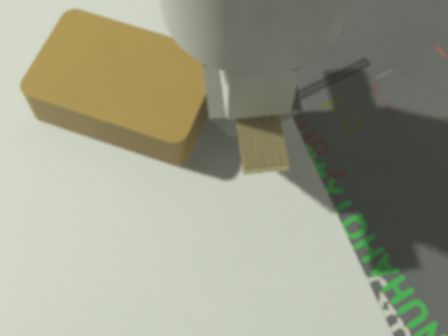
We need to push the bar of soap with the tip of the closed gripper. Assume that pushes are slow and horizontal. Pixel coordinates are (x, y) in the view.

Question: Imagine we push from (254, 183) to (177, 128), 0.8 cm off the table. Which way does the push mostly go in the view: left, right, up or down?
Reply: left

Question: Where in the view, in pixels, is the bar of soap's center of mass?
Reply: (124, 85)

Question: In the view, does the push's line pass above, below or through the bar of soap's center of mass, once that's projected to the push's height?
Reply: Through it

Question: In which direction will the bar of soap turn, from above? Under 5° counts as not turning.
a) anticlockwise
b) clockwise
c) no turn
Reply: c
